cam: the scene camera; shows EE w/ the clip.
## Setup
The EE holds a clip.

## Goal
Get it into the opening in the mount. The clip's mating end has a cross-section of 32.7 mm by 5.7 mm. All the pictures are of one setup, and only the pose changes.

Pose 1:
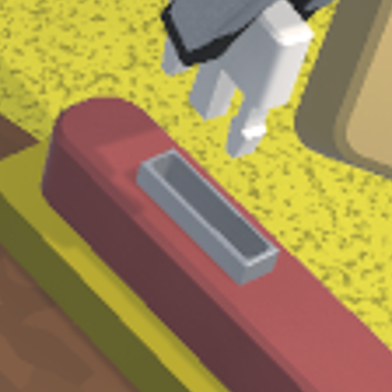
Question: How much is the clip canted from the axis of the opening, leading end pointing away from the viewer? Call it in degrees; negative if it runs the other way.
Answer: 1

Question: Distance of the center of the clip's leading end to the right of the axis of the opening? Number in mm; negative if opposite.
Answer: -6

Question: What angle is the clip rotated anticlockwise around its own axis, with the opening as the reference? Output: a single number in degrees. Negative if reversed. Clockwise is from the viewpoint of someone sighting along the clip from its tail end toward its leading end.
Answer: -7

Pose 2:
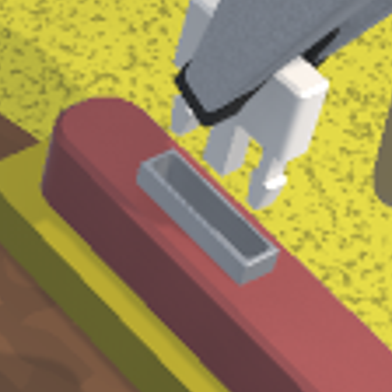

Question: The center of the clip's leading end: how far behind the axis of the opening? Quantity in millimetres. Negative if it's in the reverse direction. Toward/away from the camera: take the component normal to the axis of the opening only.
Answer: 0

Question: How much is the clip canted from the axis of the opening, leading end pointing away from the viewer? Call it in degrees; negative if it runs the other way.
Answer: 0

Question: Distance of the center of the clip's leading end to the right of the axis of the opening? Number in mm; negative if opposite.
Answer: 0

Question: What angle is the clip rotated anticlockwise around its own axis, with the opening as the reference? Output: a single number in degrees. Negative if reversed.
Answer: 0

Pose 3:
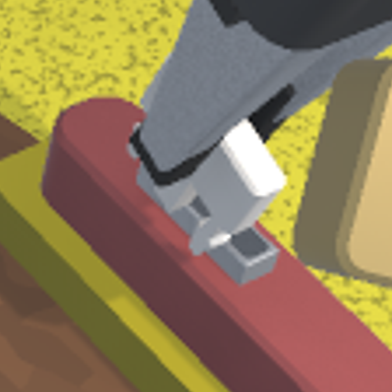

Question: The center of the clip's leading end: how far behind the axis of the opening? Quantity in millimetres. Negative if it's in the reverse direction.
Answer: -6

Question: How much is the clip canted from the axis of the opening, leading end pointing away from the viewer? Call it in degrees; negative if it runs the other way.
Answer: 15

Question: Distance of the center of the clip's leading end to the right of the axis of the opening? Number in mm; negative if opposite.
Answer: -9

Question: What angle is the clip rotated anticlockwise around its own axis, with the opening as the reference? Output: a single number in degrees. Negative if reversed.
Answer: -2

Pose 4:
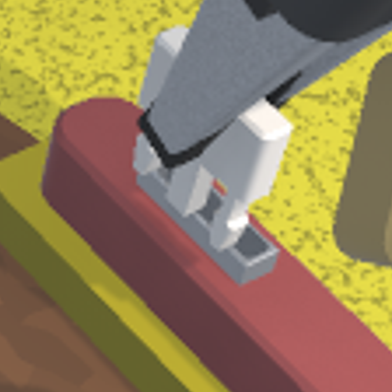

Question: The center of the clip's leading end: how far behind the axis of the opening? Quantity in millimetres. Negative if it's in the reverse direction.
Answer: -7

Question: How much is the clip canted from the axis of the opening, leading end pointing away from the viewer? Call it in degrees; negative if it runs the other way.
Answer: -1

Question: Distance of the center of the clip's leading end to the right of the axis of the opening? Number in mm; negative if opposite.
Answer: -5

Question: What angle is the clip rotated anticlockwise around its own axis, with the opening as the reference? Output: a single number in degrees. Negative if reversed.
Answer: 1

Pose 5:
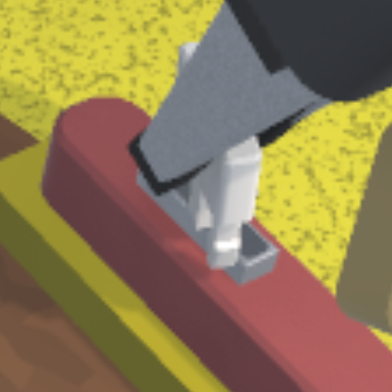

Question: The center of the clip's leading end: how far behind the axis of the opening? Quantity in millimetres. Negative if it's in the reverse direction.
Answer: -5

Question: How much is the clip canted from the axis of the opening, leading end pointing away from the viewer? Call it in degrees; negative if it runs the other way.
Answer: 4

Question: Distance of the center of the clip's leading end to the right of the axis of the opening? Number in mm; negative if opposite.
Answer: 0

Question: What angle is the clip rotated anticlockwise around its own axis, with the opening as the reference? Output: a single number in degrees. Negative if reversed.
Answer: -24

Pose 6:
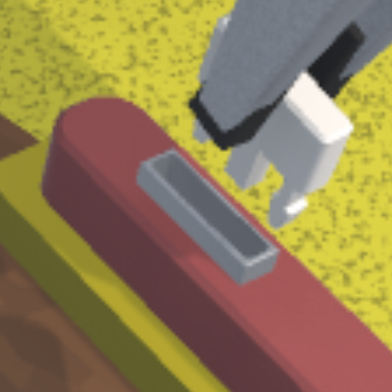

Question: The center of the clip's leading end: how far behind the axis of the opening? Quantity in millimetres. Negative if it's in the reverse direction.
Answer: -4

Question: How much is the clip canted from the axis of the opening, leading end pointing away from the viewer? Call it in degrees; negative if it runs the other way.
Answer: 9

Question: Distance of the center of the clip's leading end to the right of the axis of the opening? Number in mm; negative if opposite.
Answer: 5

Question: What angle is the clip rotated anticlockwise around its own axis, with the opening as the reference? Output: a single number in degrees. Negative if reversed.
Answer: 0

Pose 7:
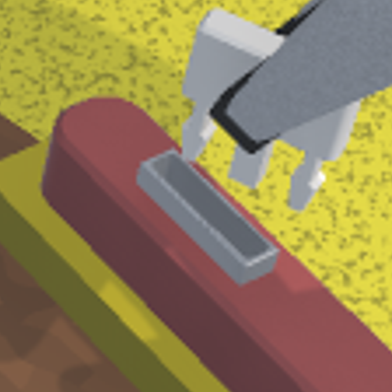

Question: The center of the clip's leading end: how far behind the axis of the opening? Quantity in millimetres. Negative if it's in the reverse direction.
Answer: 0

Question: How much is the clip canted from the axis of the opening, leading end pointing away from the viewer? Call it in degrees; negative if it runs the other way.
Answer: 0

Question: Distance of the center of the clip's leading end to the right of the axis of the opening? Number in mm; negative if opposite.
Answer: 6

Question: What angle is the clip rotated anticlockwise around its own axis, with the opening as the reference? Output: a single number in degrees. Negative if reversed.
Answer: 24

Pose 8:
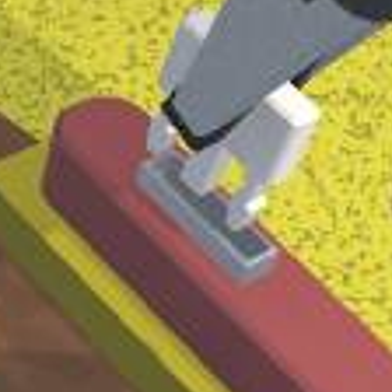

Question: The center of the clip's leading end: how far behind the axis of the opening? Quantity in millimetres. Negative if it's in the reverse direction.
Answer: 1

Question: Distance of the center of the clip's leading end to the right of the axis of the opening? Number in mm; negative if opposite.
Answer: -4

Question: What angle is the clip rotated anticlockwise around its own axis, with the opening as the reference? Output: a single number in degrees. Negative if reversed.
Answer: 4
